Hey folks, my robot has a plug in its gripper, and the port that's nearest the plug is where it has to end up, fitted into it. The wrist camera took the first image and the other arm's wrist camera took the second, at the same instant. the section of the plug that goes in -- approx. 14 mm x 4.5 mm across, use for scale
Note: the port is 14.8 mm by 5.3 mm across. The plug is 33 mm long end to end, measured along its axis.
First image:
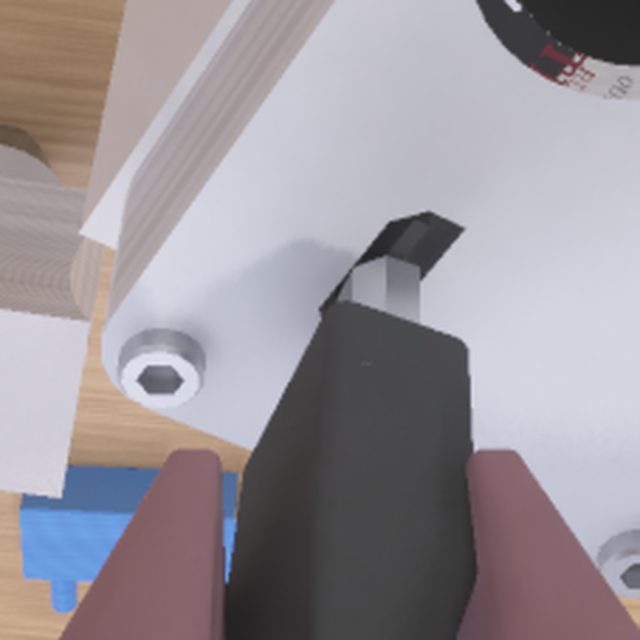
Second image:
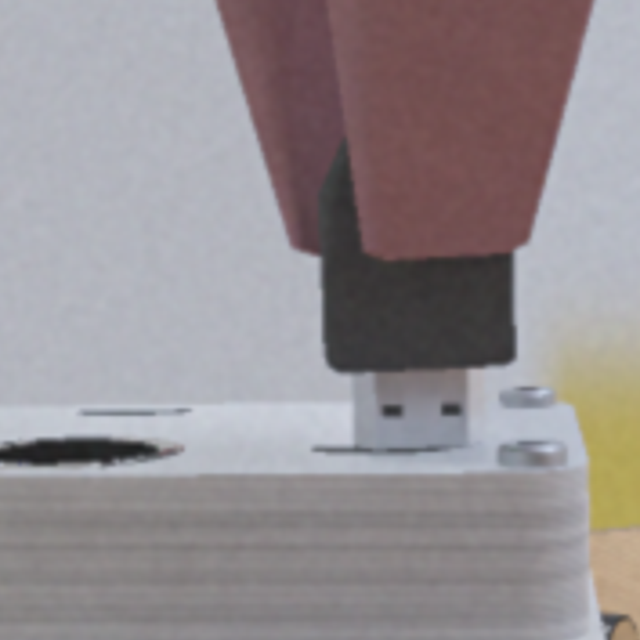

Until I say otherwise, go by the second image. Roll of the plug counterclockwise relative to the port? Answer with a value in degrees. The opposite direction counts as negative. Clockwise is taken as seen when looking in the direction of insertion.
9.8

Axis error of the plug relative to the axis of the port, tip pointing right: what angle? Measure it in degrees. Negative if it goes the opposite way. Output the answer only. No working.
0.2

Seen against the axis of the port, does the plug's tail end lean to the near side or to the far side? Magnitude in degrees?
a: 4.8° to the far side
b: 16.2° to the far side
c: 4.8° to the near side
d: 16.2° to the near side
c

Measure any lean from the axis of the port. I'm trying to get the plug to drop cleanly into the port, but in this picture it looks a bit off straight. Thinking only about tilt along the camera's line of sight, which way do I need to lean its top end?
Away from the camera

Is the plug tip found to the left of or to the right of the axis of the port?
right

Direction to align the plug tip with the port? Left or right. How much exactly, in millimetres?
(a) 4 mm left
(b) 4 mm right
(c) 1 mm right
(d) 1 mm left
a
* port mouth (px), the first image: [382, 279]
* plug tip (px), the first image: [357, 320]
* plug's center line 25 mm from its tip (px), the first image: [341, 608]
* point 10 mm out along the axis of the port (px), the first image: [389, 381]
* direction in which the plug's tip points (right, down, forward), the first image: [0.08, -0.47, 0.88]
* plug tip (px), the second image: [420, 445]
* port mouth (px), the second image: [379, 449]
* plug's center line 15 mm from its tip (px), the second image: [417, 306]
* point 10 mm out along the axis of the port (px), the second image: [377, 356]
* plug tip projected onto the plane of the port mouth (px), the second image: [420, 448]
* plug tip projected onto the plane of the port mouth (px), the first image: [357, 316]

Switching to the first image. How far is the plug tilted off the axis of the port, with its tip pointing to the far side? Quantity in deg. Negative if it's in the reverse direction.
2.6
